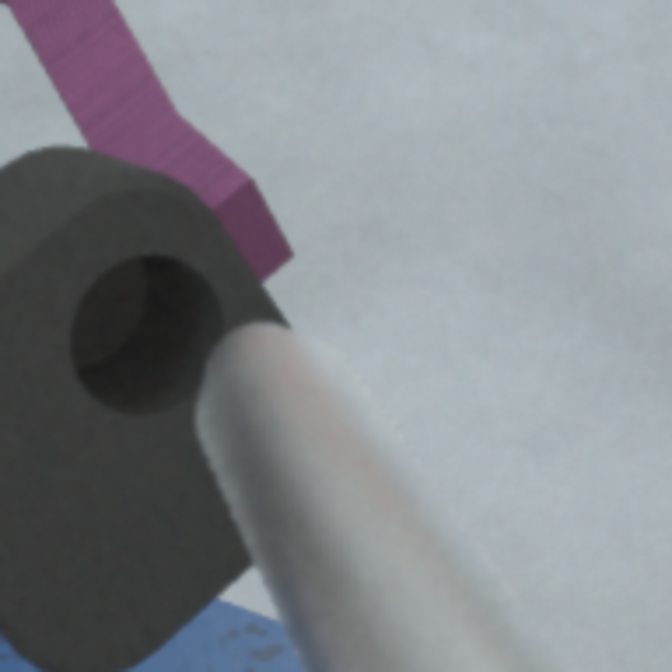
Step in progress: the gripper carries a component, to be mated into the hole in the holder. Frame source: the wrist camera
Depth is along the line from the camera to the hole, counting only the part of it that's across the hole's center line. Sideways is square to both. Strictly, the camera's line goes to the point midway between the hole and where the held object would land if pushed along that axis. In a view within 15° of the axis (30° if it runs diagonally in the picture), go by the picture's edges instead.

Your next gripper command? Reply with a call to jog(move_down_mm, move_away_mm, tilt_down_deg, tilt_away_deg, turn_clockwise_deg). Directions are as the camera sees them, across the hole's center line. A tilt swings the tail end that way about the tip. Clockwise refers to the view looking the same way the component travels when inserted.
jog(1.6, -0.4, -13, 7, 0)

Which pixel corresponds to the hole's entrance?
[148, 336]

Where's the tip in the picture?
[257, 373]

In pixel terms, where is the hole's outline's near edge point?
[81, 298]

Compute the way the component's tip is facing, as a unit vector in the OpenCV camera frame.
[-0.21, -0.50, 0.84]

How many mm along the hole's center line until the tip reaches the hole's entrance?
16.3 mm

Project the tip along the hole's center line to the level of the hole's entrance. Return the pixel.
[162, 320]

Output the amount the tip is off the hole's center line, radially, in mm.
1.6 mm
